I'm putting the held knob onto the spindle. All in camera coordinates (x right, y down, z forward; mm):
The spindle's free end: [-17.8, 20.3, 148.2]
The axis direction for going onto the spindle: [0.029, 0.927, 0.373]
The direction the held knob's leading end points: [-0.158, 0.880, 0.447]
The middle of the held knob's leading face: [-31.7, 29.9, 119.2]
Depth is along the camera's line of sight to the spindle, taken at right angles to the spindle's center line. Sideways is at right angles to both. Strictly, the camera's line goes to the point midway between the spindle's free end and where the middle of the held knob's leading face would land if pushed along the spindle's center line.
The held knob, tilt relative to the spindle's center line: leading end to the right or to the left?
left

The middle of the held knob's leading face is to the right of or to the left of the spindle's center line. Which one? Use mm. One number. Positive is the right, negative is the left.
-20

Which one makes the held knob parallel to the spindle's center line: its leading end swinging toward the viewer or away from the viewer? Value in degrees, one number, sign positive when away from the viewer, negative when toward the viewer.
-7

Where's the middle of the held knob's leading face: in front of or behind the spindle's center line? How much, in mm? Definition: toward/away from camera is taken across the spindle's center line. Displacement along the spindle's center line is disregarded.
in front, 27 mm
